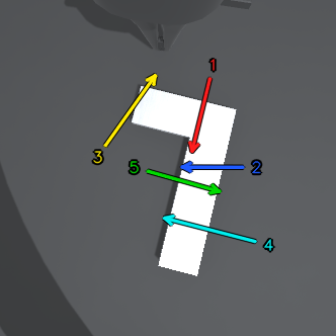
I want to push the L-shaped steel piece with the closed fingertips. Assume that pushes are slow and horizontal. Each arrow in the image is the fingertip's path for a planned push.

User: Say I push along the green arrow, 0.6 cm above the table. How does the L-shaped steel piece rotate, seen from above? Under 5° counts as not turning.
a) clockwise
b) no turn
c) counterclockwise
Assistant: c
